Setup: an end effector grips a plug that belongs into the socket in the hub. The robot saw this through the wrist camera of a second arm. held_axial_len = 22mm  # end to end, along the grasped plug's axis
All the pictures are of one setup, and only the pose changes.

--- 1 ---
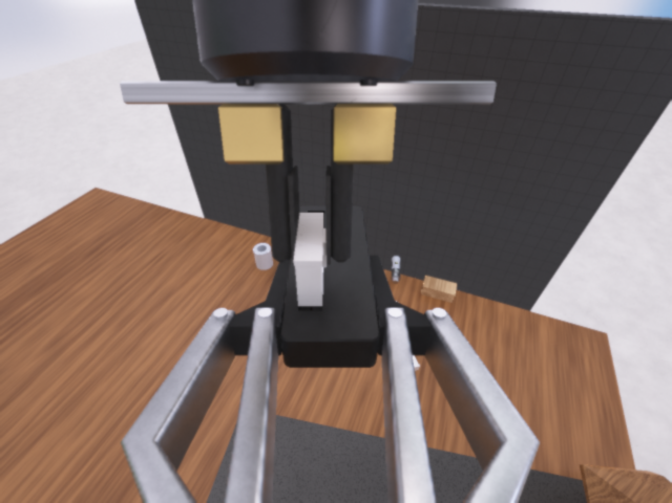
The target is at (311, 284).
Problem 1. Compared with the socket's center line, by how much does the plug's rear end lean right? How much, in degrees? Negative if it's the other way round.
0
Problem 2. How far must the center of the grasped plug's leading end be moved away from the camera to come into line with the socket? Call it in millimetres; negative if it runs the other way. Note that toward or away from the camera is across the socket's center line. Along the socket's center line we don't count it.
0.0
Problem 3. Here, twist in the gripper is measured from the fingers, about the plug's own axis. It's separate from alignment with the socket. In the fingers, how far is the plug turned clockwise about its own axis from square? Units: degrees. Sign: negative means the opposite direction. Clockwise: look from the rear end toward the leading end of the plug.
0
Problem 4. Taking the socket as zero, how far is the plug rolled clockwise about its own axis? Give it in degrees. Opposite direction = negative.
0

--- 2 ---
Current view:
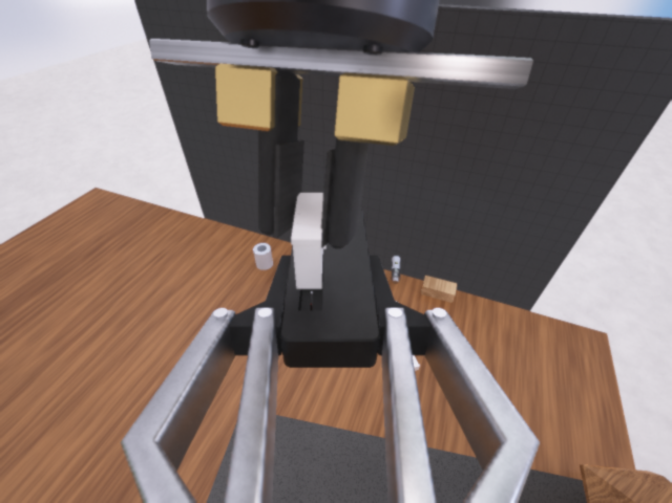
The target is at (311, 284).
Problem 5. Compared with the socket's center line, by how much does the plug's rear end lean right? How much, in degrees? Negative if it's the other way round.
0
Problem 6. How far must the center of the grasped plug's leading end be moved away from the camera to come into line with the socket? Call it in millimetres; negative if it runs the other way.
0.0
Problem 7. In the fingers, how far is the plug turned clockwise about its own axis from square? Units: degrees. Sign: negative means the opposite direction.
-18
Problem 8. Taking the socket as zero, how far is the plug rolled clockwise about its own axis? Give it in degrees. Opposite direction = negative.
0

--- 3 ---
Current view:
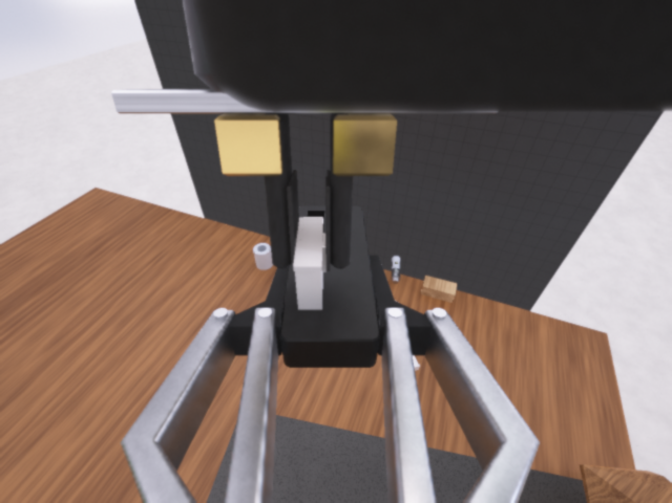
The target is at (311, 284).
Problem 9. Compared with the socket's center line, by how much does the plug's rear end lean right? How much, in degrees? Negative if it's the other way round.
0
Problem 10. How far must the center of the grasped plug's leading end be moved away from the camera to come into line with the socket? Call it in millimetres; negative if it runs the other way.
0.0
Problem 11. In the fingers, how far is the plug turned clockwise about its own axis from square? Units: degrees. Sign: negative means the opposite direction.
0
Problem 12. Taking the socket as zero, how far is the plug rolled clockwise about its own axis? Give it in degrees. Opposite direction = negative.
0

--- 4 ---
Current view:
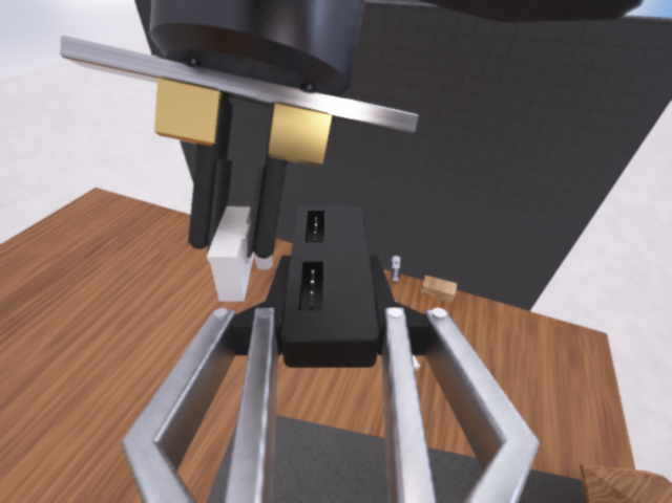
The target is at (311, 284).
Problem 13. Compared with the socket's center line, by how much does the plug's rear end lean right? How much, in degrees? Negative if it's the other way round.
3
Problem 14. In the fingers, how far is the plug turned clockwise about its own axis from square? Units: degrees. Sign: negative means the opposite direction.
-1
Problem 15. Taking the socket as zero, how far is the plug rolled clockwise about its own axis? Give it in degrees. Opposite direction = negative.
-2

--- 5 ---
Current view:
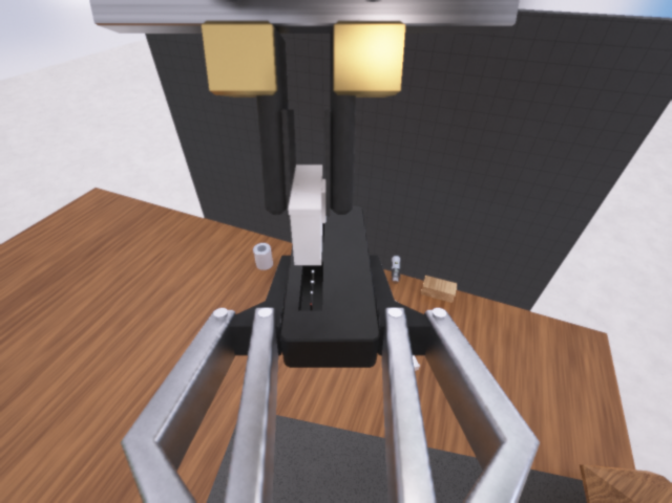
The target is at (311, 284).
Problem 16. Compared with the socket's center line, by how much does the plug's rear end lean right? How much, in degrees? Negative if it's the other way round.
0
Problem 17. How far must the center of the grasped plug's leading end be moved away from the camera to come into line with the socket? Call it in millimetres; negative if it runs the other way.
0.0
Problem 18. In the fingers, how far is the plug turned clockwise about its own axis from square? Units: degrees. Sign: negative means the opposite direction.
0
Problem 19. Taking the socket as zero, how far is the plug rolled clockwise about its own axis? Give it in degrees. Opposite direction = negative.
0

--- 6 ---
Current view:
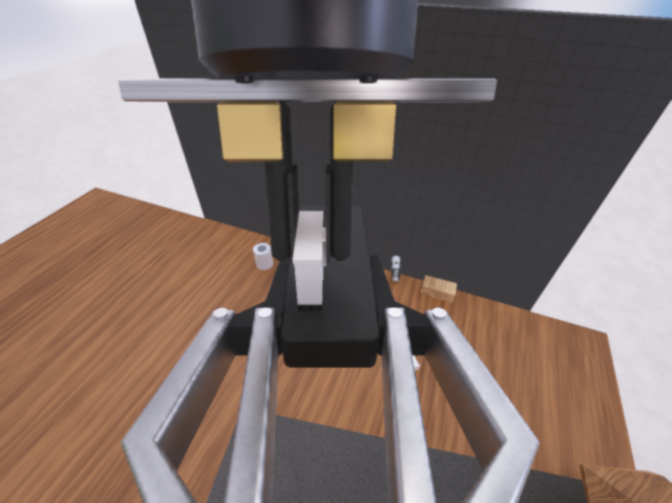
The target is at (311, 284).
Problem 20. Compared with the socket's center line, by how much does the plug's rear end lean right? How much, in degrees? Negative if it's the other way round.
0
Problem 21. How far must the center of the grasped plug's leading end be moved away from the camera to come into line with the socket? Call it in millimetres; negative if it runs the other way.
0.1
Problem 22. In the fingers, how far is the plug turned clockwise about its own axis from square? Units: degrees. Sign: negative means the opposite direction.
0
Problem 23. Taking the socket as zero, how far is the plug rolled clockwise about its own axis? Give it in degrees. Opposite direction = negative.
0

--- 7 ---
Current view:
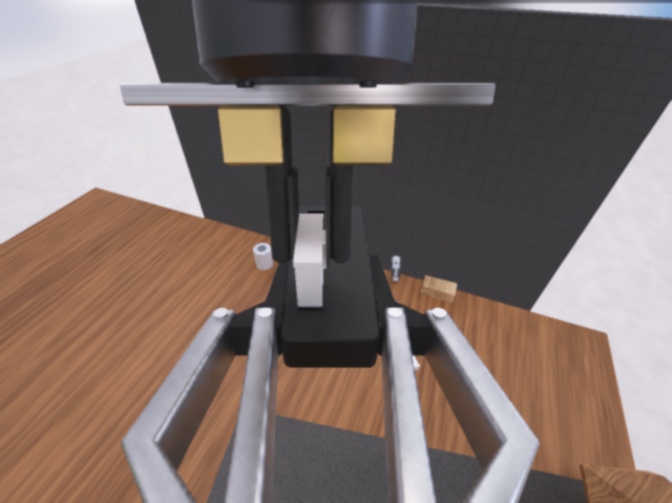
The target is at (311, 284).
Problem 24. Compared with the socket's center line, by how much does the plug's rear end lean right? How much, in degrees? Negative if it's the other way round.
0
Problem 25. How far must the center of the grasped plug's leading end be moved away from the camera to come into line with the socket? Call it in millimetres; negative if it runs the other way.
0.0
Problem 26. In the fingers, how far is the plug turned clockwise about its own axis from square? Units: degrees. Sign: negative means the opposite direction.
0
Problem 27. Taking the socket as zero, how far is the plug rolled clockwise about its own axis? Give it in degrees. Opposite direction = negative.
0
